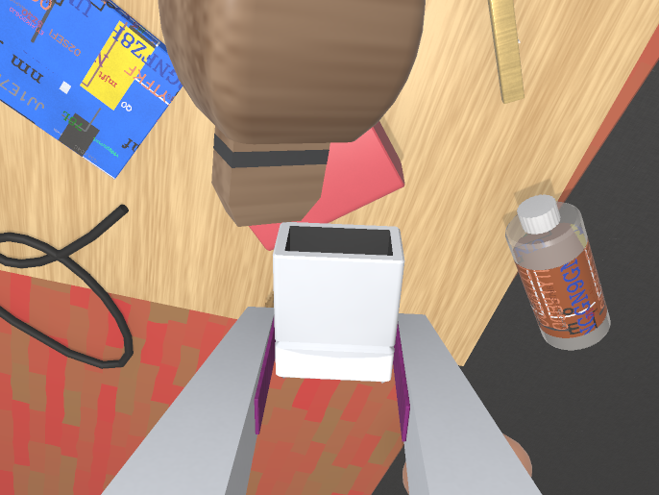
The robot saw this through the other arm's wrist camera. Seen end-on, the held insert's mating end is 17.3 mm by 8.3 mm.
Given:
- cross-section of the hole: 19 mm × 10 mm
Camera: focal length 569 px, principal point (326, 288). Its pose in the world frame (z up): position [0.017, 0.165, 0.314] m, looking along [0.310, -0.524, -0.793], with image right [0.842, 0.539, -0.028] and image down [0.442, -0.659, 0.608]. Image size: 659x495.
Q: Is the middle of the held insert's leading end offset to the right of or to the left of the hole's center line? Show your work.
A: Tip at (263, 216), hole at (339, 240)
Gap along the axis ≈ 3.7 mm
Pushed straight in, it lands at (264, 234)
Its miss has a component of 75.0 px to the left
Scale that way ≈ 5.47 px/mm
Offset = 75.0 / 5.47 = 13.7 mm
Answer: left
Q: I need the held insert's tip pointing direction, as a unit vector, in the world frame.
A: [0.39, -0.92, 0.08]
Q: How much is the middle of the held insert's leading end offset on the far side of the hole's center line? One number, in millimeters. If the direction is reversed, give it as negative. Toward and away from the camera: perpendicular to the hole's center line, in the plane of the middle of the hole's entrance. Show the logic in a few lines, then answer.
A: Tip at (263, 216), hole at (339, 240)
Gap along the axis ≈ 3.7 mm
Pushed straight in, it lands at (264, 234)
Its miss has a component of 5.0 px further from the camera
Scale that way ≈ 2.53 px/mm
Offset = 5.0 / 2.53 = 2.0 mm
Answer: 2.0
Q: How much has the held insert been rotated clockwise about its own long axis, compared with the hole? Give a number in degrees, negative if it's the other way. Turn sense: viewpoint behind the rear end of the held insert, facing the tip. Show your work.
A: Across its tip, its midline runs from (231, 219) to (293, 213)
Matched to the hole, that would run from (229, 210) to (297, 221)
So it's rolled about 31° anticlockwise
Answer: -31
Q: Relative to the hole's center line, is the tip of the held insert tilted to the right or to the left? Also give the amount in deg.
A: left, 8°
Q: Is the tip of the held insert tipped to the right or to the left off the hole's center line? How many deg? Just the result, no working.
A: left, 8°
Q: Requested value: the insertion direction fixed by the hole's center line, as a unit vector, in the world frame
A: [0.52, -0.85, 0.09]
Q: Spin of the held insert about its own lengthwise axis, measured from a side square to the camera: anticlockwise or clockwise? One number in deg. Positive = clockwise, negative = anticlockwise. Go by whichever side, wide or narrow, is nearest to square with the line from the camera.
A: -27
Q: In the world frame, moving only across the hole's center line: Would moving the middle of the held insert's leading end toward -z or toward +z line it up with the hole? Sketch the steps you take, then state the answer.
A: Move to the right ≈ 13.7 mm, along [0.86, 0.51, -0.06]
Move further from the camera ≈ -2.0 mm, along [-0.01, -0.11, -0.99]
z: 13.7 × -0.06 + -2.0 × -0.99 = 1.2 mm
Answer: +z
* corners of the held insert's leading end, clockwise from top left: (225, 211), (287, 206), (300, 220), (237, 226)
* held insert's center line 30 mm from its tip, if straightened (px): (257, 36)
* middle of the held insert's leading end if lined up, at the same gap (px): (340, 221)
